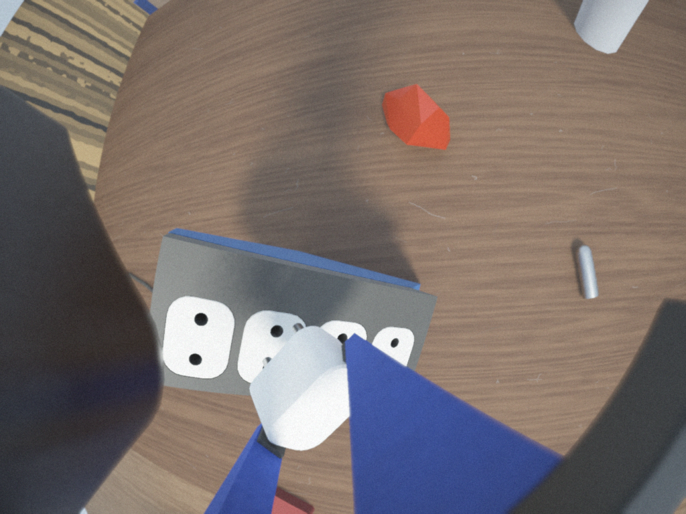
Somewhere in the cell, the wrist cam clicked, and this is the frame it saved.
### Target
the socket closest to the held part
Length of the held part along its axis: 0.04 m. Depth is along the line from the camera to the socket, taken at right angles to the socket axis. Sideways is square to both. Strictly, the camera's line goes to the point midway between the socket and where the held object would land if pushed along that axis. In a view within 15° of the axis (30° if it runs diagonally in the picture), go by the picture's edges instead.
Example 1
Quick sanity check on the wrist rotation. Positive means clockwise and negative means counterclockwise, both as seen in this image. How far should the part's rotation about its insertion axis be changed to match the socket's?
-26°
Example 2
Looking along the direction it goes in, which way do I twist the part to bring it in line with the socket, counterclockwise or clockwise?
Twist it 26° counterclockwise.
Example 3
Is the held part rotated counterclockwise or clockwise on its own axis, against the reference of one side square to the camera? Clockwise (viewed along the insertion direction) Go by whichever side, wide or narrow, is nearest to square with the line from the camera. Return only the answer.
counterclockwise
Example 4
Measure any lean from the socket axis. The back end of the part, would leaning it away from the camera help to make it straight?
No
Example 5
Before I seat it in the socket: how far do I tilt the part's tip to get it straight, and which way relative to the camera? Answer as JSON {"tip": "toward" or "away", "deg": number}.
{"tip": "away", "deg": 11}
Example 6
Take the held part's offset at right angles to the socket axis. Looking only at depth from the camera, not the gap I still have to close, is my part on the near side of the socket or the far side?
It's on the near side.
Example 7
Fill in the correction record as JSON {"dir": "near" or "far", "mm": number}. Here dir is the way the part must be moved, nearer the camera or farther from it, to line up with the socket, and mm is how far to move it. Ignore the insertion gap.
{"dir": "far", "mm": 9}
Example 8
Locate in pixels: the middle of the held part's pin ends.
[281, 343]
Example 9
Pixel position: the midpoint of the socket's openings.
[272, 350]
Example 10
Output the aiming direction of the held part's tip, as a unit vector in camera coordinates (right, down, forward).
[-0.46, -0.32, 0.83]
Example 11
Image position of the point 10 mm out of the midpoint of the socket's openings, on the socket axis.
[278, 359]
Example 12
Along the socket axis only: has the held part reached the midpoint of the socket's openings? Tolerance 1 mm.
no
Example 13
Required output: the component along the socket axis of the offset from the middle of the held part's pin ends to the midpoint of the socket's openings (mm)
16
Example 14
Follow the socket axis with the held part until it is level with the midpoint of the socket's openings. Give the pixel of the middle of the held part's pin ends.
[272, 330]
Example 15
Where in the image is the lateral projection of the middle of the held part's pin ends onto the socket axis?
[282, 365]
